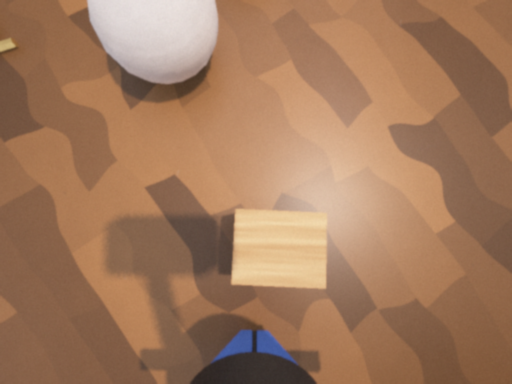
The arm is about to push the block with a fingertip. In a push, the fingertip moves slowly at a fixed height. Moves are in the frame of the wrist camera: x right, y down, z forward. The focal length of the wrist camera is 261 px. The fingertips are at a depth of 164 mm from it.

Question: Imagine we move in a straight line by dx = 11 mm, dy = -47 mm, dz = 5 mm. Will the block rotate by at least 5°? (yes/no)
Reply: no
